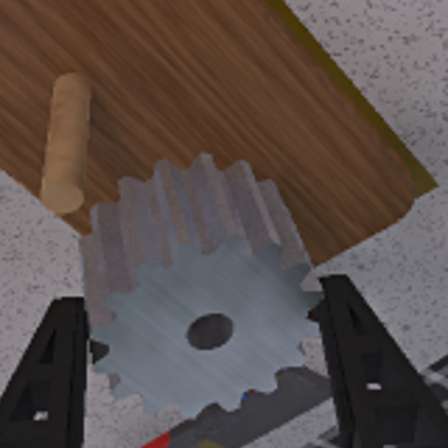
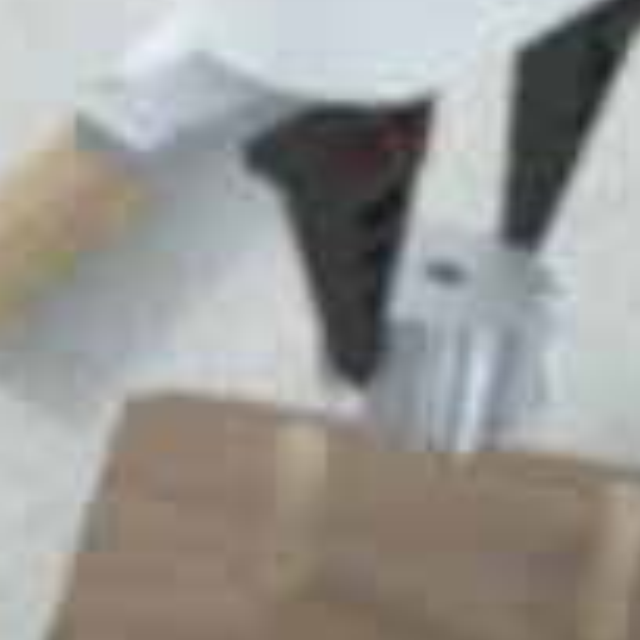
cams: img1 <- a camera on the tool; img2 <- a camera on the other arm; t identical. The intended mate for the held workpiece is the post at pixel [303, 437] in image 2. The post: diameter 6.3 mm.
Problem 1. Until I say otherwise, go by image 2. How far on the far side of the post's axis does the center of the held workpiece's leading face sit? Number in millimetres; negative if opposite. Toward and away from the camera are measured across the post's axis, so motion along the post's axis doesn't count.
10.4
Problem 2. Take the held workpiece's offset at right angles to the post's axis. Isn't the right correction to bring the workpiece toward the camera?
Yes
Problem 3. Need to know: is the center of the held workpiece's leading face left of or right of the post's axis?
right
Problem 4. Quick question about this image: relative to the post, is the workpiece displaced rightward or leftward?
It's displaced rightward.
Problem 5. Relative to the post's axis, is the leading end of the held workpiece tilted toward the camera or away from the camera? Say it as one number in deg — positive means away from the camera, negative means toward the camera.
-9.8
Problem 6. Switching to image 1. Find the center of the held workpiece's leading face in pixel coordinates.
(185,242)
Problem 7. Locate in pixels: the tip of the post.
(61,198)
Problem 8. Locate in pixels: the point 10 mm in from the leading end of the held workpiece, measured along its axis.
(198,288)
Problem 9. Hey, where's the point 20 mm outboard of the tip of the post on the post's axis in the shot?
(51,306)
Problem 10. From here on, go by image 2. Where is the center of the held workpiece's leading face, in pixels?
(427,385)
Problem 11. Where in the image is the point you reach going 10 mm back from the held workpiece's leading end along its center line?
(436,324)
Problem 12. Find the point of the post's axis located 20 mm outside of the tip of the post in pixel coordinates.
(314,326)
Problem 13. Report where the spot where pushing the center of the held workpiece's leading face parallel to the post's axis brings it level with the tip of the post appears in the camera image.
(424,404)
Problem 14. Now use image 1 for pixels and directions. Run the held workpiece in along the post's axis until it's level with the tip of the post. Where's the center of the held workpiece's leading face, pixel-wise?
(184,224)
